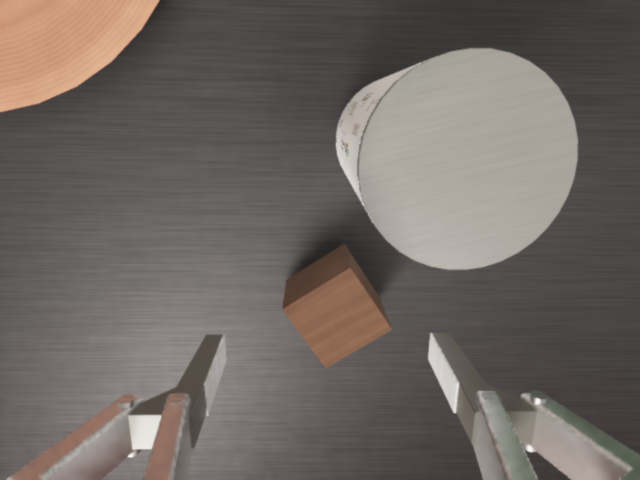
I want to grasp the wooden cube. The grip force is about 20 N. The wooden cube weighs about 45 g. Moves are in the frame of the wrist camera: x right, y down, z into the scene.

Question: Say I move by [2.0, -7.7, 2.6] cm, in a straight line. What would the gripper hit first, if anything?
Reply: The can
